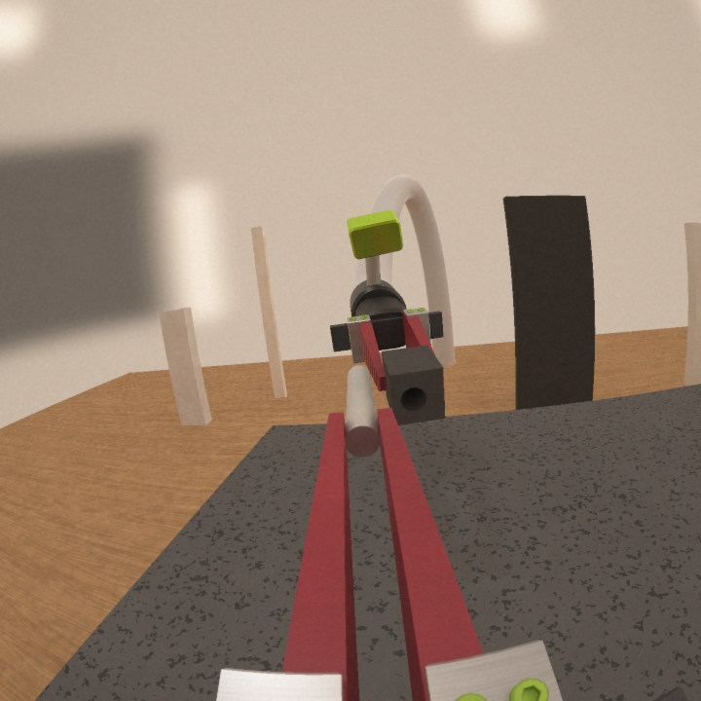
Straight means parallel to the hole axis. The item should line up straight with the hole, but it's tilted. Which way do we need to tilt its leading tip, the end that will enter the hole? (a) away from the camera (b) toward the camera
b

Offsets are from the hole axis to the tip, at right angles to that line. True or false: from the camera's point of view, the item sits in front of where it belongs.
True

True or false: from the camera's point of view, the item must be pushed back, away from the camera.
True

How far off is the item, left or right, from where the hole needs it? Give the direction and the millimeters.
22 mm left

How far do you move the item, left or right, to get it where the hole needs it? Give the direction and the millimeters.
22 mm right
